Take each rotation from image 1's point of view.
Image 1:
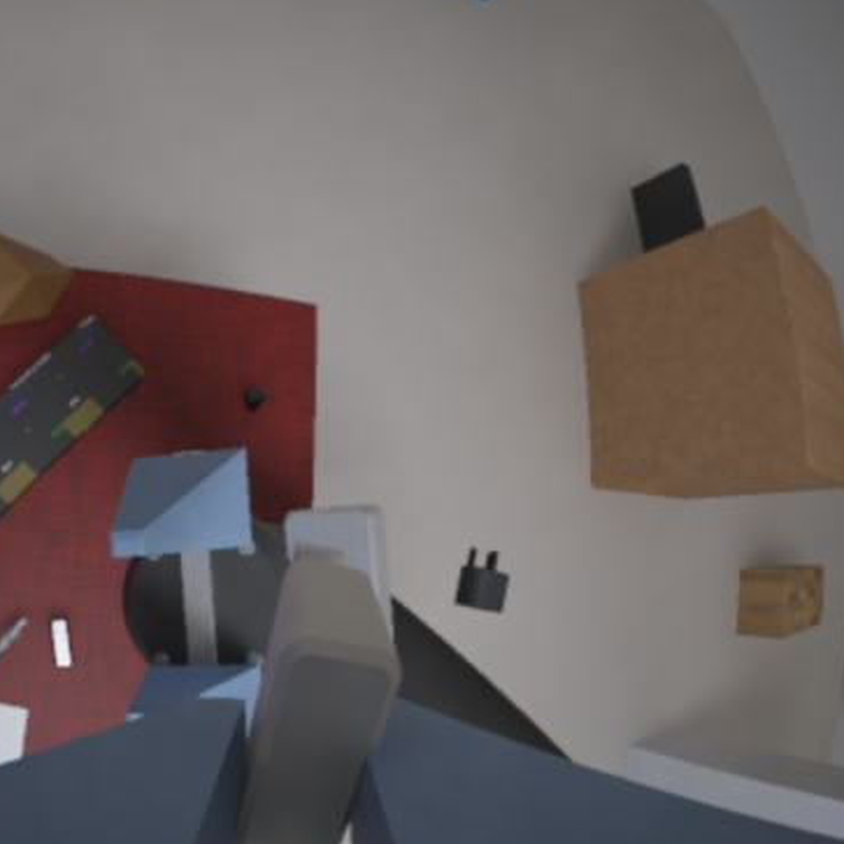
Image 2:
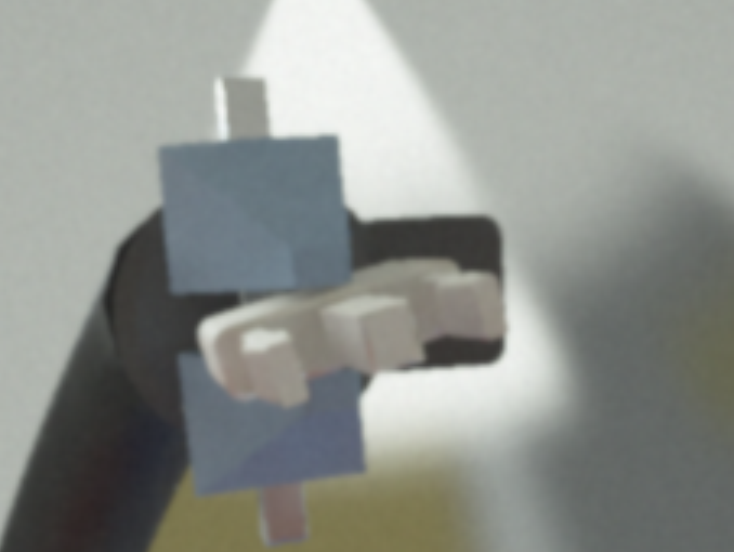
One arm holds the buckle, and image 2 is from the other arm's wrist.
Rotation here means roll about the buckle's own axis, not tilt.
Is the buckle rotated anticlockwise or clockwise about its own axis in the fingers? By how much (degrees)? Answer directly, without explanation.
12 degrees clockwise
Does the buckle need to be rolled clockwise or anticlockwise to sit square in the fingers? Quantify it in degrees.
12 degrees anticlockwise
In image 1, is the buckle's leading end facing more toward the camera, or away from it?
Away
